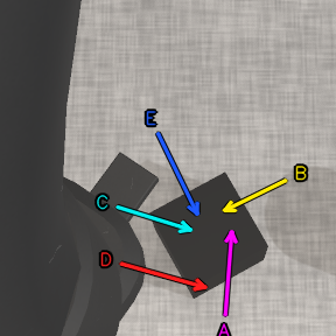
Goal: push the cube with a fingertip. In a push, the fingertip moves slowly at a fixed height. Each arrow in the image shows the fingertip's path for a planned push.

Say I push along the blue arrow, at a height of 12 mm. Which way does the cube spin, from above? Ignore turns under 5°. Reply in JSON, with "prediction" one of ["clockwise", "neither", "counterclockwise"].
{"prediction": "neither"}

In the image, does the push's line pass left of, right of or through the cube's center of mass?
Through it

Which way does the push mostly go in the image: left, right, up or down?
down

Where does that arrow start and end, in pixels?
From [158, 133] to [197, 213]
